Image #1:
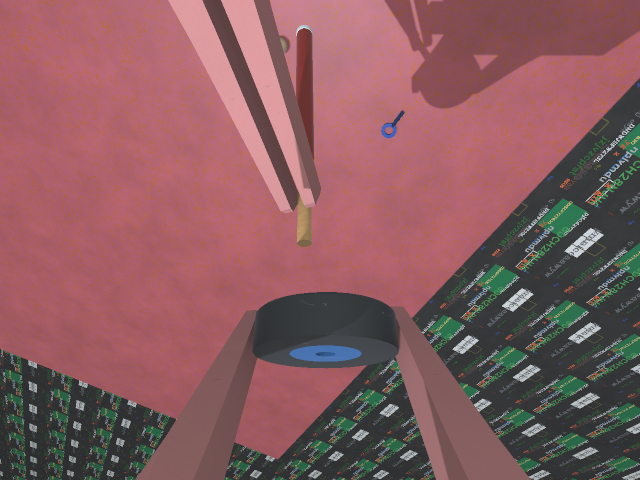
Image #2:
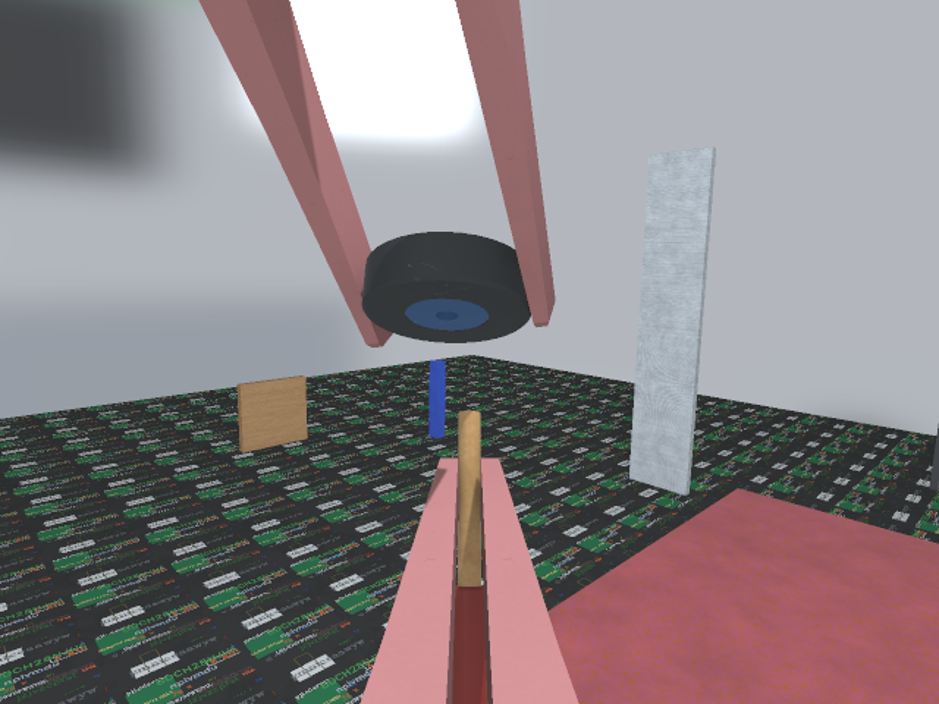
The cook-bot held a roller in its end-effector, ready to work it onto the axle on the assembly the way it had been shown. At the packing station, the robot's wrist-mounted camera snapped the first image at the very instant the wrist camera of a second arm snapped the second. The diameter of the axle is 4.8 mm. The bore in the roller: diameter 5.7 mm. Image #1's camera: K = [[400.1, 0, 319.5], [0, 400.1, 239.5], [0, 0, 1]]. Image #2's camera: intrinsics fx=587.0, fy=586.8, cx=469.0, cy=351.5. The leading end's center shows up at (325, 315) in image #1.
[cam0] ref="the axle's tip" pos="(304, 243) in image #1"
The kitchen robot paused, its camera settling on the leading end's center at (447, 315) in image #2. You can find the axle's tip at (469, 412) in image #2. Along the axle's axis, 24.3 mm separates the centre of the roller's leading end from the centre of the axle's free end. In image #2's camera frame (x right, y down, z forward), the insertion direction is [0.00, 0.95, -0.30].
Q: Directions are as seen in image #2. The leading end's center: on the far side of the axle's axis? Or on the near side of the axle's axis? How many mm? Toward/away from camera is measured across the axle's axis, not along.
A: 3 mm to the far side
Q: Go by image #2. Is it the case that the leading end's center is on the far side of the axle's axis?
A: yes
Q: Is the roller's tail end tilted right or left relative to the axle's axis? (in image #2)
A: right
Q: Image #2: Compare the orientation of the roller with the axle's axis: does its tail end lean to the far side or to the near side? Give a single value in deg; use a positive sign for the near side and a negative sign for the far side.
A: -1
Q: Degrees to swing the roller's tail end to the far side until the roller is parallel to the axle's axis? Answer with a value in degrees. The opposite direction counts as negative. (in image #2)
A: -1
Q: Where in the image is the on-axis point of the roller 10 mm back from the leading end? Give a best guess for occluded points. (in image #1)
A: (325, 350)
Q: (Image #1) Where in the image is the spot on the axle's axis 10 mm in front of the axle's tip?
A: (304, 271)
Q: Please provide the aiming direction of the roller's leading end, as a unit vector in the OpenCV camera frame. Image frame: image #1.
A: [0.00, -0.88, 0.48]
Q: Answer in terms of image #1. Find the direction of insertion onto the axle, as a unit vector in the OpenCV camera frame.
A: [-0.02, -0.86, 0.50]
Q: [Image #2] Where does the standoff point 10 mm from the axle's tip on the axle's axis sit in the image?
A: (469, 369)
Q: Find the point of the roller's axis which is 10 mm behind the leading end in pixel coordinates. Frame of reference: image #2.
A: (448, 278)
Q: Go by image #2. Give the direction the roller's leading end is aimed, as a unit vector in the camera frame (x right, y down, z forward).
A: [-0.03, 0.95, -0.32]
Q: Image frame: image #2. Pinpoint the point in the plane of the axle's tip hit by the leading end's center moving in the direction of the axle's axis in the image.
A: (445, 415)
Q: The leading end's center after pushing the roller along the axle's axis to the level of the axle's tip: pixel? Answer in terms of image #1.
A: (323, 244)
